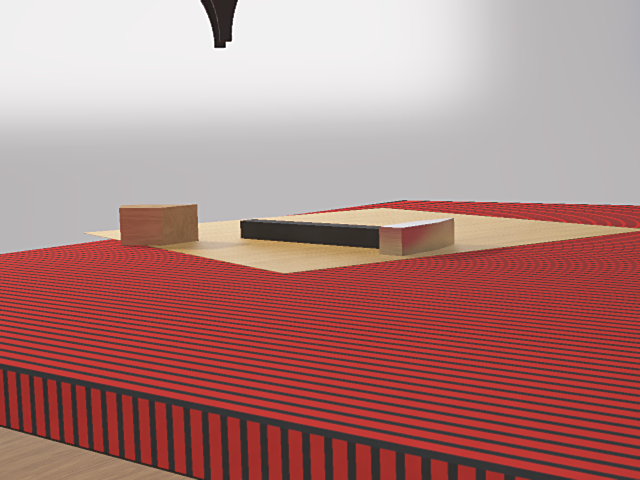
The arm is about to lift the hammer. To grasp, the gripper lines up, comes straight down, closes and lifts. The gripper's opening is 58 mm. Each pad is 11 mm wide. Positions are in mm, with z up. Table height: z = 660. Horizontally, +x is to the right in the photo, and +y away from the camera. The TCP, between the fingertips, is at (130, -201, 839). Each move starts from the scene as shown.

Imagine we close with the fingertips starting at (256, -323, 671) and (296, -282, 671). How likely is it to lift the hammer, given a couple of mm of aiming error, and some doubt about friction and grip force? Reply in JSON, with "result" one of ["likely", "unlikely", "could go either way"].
{"result": "likely"}

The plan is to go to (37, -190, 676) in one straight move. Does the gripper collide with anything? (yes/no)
yes

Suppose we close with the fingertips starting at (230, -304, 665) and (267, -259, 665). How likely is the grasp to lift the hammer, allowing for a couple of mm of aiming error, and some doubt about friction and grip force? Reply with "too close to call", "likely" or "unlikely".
likely

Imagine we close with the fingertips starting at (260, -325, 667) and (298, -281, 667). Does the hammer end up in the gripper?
Yes.

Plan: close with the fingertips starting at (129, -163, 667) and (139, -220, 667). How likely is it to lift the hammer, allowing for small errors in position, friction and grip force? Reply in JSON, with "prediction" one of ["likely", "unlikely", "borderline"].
{"prediction": "unlikely"}

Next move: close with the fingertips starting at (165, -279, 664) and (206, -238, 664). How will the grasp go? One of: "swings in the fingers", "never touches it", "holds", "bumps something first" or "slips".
bumps something first

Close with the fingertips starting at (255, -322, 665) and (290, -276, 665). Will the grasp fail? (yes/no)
no
